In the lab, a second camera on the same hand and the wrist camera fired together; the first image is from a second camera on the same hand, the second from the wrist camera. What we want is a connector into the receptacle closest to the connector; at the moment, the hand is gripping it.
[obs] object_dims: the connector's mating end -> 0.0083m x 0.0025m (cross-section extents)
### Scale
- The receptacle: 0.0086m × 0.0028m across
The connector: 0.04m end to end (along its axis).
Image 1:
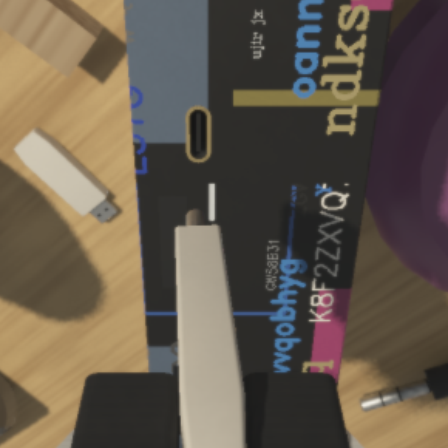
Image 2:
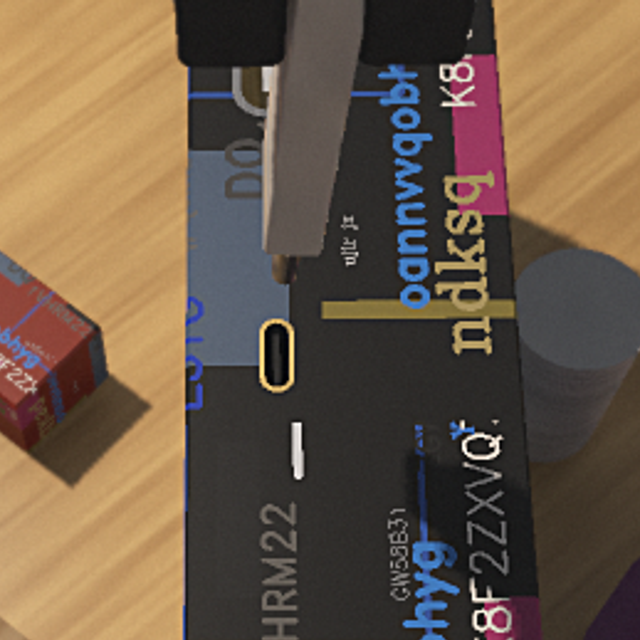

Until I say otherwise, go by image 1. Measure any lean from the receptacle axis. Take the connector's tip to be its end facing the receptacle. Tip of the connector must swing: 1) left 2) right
2
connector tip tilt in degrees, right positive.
-3.5
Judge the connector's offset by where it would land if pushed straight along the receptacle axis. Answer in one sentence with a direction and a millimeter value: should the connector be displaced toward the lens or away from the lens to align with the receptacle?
It should be displaced 3.9 mm toward the lens.
